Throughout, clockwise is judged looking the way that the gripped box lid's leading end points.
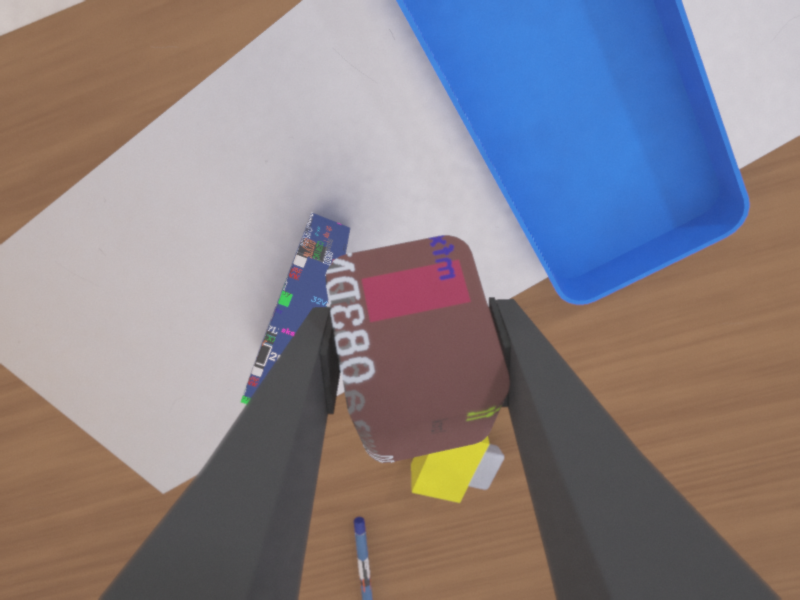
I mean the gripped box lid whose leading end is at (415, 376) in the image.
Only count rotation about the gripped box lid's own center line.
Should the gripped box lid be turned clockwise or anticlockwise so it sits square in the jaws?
clockwise
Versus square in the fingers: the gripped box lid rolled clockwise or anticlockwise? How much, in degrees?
anticlockwise, 10°
